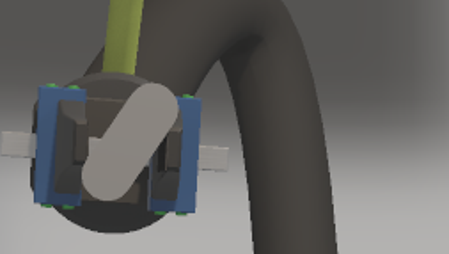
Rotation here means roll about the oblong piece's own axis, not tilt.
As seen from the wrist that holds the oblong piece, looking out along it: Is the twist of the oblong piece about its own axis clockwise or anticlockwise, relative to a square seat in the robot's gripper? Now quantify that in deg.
31 degrees anticlockwise

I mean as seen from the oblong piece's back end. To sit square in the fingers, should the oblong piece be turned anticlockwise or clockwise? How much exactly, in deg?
31 degrees clockwise

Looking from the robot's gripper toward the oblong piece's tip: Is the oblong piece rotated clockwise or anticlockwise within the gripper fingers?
anticlockwise
